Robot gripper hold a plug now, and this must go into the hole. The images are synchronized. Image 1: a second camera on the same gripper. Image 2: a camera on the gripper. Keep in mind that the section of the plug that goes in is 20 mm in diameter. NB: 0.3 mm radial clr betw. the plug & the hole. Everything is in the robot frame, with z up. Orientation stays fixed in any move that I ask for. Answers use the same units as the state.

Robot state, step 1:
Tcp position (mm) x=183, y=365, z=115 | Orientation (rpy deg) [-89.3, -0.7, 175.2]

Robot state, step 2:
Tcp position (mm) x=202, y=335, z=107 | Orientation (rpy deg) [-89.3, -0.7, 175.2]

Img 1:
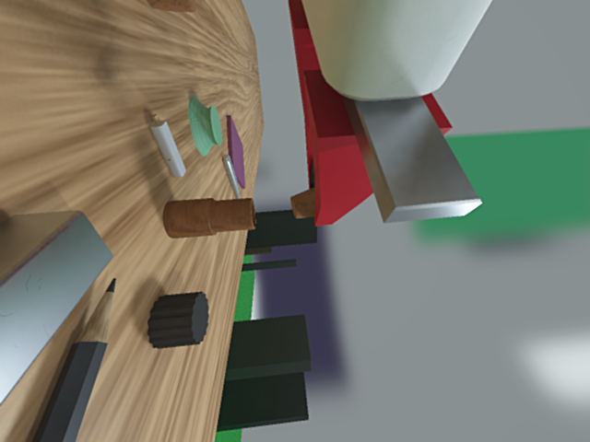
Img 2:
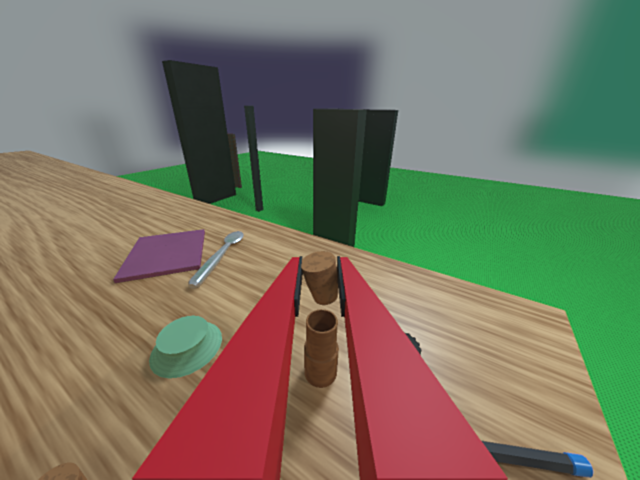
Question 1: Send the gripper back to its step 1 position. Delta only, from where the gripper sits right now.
x=-19, y=30, z=8

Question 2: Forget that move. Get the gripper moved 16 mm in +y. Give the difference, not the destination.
x=0, y=16, z=0
